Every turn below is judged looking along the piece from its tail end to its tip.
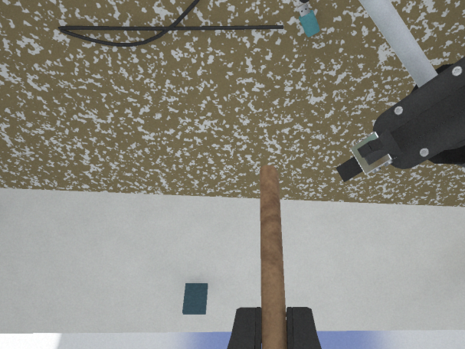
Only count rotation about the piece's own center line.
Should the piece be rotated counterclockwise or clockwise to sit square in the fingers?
clockwise
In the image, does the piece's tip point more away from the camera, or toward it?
away
